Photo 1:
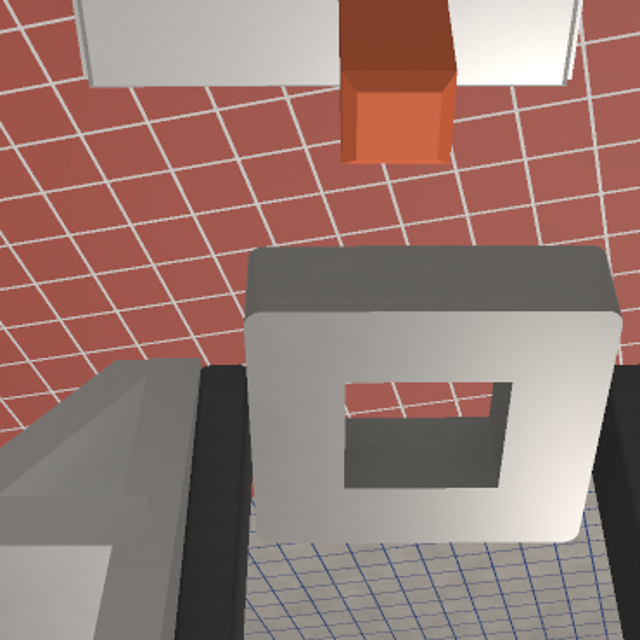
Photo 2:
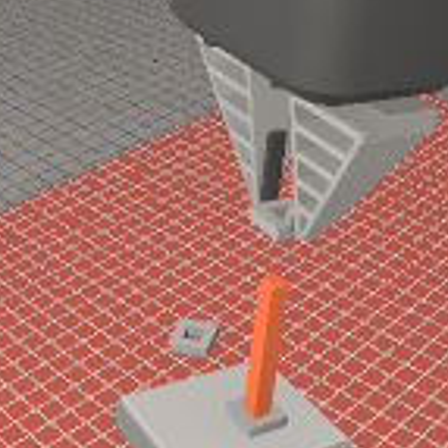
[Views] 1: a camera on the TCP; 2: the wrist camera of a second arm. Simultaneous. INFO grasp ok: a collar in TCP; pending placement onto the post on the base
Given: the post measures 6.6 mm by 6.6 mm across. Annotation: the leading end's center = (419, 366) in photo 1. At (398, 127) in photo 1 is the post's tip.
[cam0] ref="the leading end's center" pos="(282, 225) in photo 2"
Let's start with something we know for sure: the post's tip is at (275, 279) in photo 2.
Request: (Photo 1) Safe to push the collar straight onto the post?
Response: Yes. It's lined up and straight, so slide it straight on.

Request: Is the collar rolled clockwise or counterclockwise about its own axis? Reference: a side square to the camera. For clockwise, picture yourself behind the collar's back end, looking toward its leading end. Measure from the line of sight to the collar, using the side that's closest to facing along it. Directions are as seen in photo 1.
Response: clockwise

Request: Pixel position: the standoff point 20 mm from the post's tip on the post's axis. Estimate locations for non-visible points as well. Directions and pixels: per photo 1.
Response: (416, 380)

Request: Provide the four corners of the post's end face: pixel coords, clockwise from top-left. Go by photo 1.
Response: (357, 92), (442, 92), (437, 160), (356, 160)

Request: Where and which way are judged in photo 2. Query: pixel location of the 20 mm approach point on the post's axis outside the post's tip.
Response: (283, 222)

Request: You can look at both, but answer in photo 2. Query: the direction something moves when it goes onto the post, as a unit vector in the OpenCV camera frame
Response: [-0.14, 0.92, 0.35]

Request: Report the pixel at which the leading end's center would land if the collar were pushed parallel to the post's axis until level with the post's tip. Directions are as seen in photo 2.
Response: (275, 279)

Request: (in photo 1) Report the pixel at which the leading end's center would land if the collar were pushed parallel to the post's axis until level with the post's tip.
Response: (401, 128)
